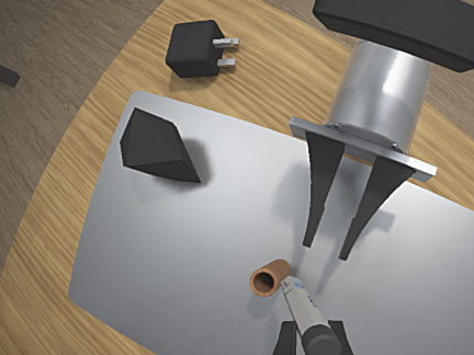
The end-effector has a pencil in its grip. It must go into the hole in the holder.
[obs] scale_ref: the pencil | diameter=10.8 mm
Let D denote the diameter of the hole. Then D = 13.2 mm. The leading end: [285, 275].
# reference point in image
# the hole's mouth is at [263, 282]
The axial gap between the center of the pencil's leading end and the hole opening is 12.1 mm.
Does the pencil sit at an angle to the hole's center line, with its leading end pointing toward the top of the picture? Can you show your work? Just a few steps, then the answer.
Leading end at [285, 275]
50 mm back along its center line: [297, 300]
If it were straight, that would be at [269, 291]
The difference has a component of 9.1 px toward the bottom of the picture
At about 2.24 px/mm, that's 9.1 / 2.24 = 4.1 mm
Its rear end leans asin(4.1 / 50) = 5° that way, so its leading end points toward the top of the picture
So: yes

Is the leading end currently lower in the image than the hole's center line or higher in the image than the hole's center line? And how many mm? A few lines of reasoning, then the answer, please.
Leading end at [285, 275], hole at [263, 282]
Gap along the axis ≈ 12.1 mm
Pushed straight in, it lands at [288, 272]
Its miss has a component of 10.4 px toward the top of the picture
Scale that way ≈ 1.59 px/mm
Offset = 10.4 / 1.59 = 6.5 mm
So: 6.5 mm higher

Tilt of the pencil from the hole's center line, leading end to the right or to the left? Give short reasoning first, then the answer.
Leading end at [285, 275]
50 mm back along its center line: [297, 300]
If it were straight, that would be at [269, 291]
The difference has a component of 27.4 px to the right
At about 2.28 px/mm, that's 27.4 / 2.28 = 12.0 mm
Its rear end leans asin(12.0 / 50) = 14° that way, so its leading end points to the left
So: left
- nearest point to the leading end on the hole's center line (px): [259, 286]
